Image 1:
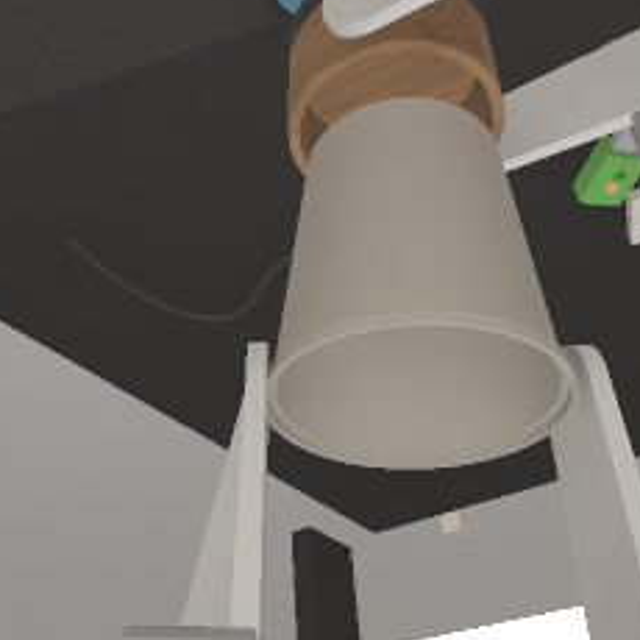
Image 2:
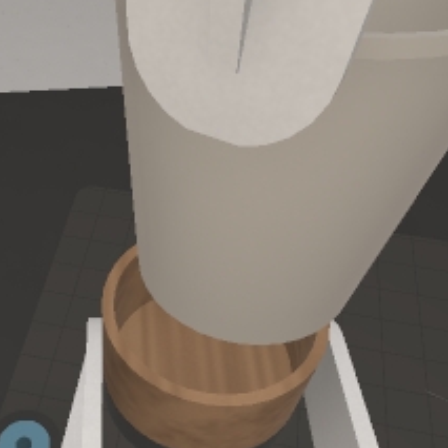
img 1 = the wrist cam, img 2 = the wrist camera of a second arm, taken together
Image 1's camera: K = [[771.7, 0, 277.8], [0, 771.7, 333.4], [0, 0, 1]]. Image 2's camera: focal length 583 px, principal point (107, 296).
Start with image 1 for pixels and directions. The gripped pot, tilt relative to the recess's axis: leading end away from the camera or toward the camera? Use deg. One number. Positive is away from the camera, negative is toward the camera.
-1
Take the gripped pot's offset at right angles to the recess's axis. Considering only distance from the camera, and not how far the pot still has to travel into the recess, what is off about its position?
It is too close to the camera
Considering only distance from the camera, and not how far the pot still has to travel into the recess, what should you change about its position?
Move it farther from the camera
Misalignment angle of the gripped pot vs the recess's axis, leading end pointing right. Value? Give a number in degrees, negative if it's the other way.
2
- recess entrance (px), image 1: (395, 133)
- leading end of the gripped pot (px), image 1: (401, 172)
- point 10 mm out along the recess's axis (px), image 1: (398, 164)
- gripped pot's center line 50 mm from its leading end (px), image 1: (413, 377)
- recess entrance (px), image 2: (214, 304)
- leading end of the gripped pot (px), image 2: (242, 260)
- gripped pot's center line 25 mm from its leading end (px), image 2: (269, 151)
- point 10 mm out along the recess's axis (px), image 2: (221, 274)
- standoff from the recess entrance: 16.1 mm
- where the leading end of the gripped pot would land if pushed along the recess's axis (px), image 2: (229, 310)
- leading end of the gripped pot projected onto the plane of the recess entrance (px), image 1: (396, 121)
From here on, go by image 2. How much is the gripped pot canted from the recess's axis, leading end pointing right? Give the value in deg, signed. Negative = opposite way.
1
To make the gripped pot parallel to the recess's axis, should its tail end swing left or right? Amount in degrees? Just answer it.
right, 1°
